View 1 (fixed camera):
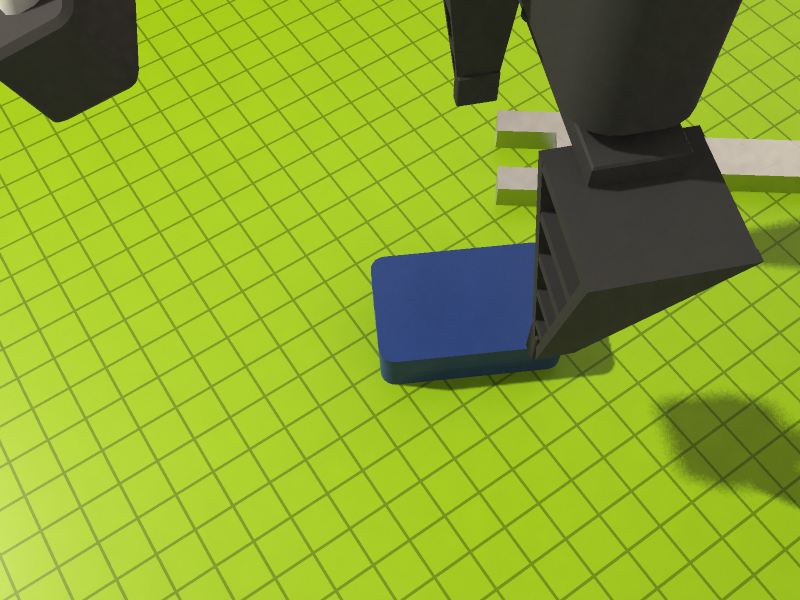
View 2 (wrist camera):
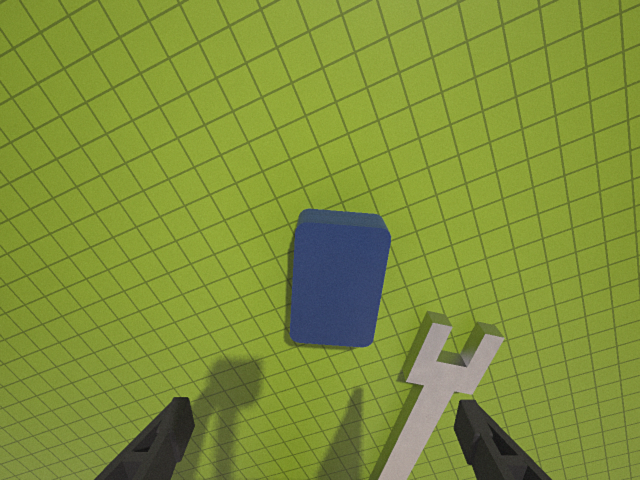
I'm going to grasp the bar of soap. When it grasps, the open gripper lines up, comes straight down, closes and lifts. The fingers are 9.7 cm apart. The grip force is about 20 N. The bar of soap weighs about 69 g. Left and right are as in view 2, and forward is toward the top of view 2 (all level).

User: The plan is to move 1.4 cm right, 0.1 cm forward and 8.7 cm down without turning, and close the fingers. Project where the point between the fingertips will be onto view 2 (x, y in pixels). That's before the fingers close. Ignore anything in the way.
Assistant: (346, 287)

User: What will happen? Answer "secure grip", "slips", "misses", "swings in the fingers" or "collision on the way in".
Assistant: secure grip

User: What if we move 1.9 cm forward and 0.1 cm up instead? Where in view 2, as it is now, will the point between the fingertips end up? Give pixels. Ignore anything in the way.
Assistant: (323, 375)

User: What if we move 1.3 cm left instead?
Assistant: (288, 412)

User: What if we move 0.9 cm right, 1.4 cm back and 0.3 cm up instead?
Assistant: (348, 446)

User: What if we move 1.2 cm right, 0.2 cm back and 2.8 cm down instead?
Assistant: (349, 361)
